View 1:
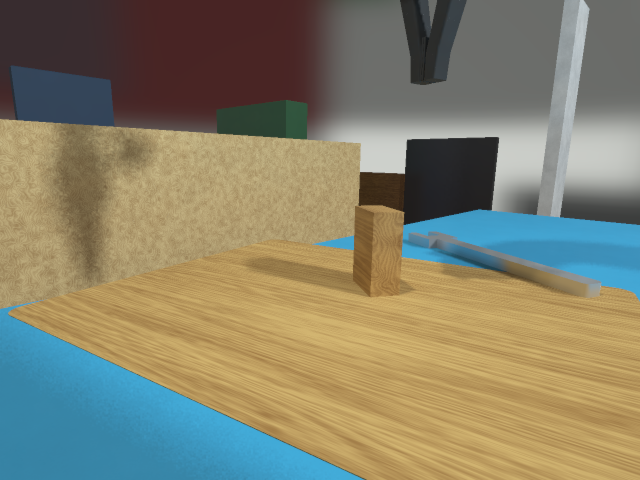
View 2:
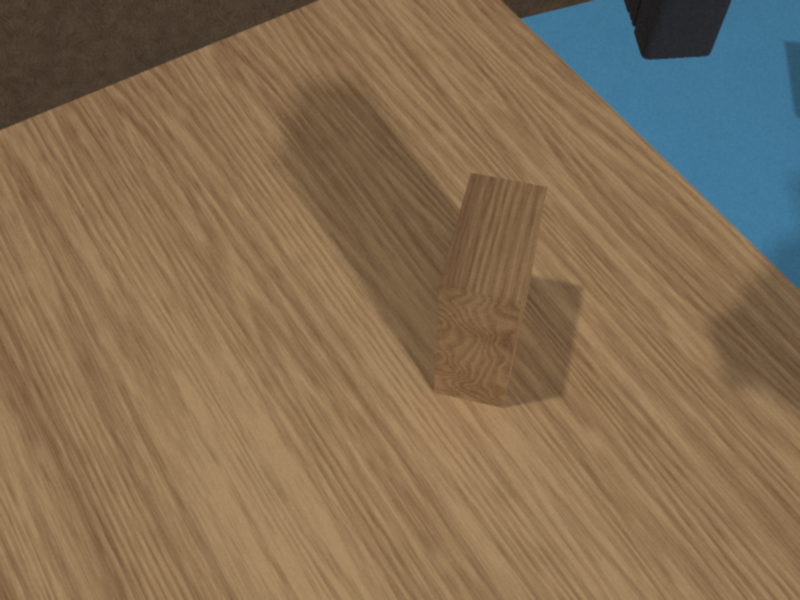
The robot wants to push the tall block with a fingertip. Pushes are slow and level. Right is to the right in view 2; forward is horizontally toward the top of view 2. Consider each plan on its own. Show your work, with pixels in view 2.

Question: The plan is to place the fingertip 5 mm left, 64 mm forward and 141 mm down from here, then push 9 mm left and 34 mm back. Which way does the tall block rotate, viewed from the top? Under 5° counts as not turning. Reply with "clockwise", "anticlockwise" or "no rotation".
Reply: Center of mass: (487, 295)
Path: (543, 206) to (526, 283)
Looking along the push, its line passes 11 mm left of the center of mass.
Pushing on the left turns it clockwise.
Answer: clockwise

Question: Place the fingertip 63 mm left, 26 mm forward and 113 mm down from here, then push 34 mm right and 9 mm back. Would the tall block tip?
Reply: Center of mass: (487, 295)
Path: (383, 242) to (489, 263)
The push is 50 mm up, and the edge of the base is 12 mm past the center of mass.
Tipping takes table friction over about 0.2, and most tables have more.
Answer: Yes

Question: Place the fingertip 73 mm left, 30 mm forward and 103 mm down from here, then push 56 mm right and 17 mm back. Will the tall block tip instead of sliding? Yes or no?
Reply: Center of mass: (487, 295)
Path: (351, 211) to (529, 253)
The push is 61 mm up, and the edge of the base is 12 mm past the center of mass.
Tipping takes table friction over about 0.2, and most tables have more.
Answer: Yes
